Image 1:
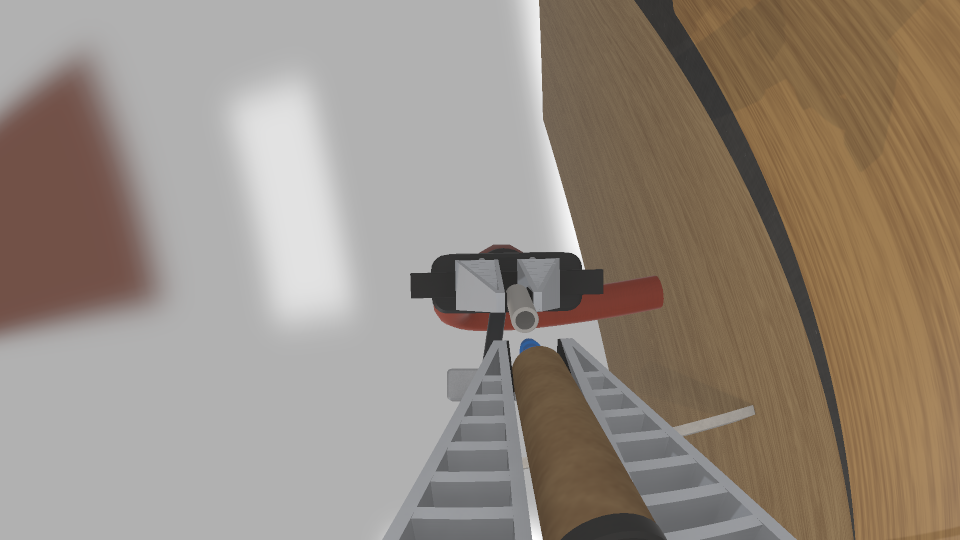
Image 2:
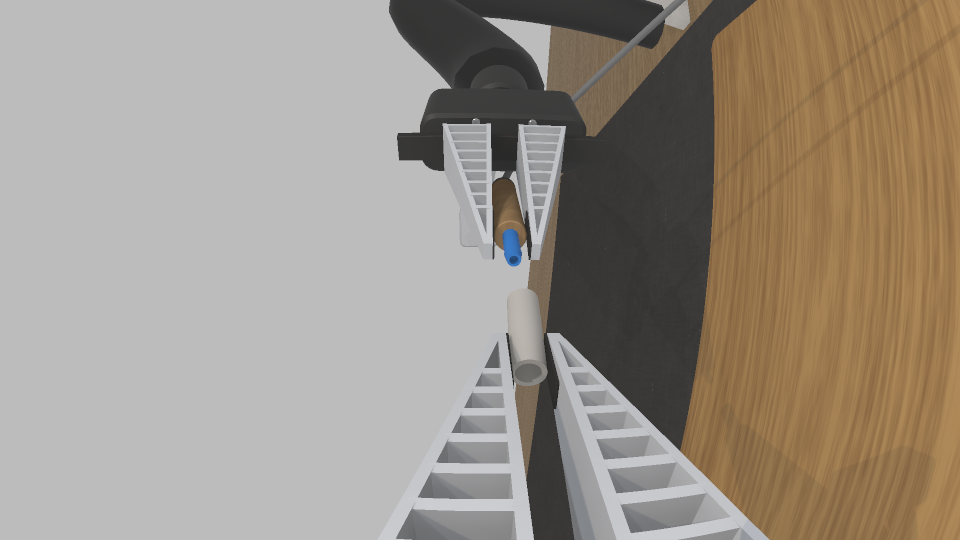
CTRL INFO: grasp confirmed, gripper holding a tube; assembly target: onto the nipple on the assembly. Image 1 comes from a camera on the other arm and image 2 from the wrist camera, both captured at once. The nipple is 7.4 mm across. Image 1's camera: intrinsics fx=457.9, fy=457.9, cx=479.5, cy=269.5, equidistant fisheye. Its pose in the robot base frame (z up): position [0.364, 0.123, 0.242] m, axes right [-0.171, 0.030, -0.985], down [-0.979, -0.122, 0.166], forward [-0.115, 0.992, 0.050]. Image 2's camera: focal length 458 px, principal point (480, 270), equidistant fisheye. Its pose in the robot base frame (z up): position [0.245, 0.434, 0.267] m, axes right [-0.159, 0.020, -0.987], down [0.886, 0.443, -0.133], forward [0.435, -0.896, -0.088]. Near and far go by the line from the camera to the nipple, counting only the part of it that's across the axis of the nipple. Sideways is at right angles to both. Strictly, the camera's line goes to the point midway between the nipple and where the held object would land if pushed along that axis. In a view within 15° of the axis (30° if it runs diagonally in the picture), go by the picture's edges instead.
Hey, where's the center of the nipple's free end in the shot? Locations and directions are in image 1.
(528, 346)
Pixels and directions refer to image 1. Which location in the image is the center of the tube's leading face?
(525, 320)
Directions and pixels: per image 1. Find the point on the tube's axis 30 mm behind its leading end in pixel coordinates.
(517, 298)
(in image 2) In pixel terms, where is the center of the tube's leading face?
(522, 300)
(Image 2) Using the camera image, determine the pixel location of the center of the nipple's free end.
(513, 260)
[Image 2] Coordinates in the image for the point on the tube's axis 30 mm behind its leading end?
(527, 361)
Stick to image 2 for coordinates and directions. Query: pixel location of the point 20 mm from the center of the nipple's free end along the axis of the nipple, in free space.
(517, 282)
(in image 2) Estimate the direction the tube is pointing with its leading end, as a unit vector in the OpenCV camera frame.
[0.03, -0.54, 0.84]
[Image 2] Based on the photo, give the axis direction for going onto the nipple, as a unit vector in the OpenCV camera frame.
[0.01, -0.43, 0.90]
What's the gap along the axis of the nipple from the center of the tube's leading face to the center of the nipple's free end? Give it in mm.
28.2 mm
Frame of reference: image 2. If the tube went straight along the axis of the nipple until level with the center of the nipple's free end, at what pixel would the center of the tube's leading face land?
(517, 266)
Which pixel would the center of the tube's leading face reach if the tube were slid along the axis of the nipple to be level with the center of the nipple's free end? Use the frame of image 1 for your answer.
(533, 338)
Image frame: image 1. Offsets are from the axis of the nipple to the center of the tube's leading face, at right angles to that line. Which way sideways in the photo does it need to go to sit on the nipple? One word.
left
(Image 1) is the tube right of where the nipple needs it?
yes
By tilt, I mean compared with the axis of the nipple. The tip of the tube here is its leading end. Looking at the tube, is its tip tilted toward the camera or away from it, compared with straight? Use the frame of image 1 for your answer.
away
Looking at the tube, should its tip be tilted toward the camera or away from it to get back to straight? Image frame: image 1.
toward
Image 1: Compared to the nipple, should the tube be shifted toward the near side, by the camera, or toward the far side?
Toward the far side, 2.1 mm.
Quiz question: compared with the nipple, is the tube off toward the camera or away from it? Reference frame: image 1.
Toward it
